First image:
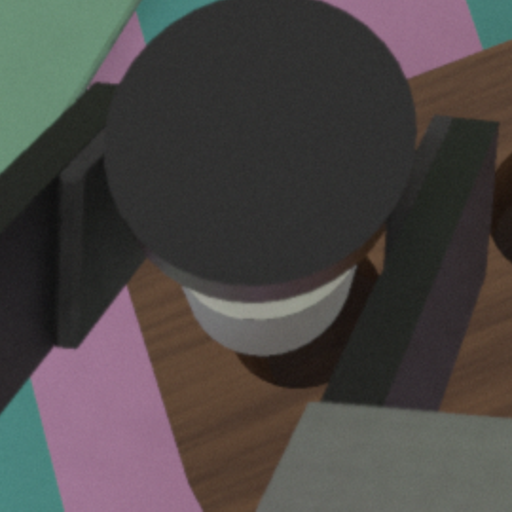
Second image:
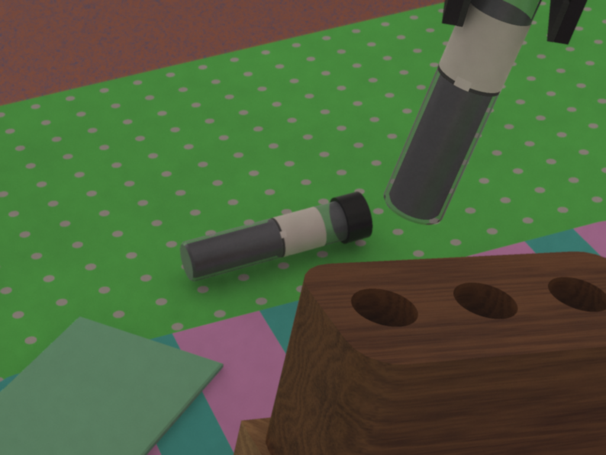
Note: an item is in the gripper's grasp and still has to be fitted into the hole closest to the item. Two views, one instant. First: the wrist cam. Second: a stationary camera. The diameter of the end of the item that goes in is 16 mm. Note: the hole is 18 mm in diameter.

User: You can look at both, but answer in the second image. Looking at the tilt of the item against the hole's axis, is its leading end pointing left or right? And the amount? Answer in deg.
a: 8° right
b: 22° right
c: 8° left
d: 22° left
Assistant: c
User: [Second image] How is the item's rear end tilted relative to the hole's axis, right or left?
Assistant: right
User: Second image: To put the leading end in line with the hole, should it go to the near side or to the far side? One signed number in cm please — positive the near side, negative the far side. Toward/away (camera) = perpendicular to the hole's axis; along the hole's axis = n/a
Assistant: 0.0
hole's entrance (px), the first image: (306, 309)
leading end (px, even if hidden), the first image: (270, 275)
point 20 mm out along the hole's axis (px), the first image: (283, 286)
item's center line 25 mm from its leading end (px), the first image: (269, 241)
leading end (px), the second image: (411, 208)
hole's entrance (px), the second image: (384, 307)
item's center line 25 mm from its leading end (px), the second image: (449, 123)
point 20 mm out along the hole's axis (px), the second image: (402, 241)
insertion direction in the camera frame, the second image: [-0.20, 0.86, 0.46]
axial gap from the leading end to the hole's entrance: 3.0 cm
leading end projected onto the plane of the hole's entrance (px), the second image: (384, 307)
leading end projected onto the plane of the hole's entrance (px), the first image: (305, 311)
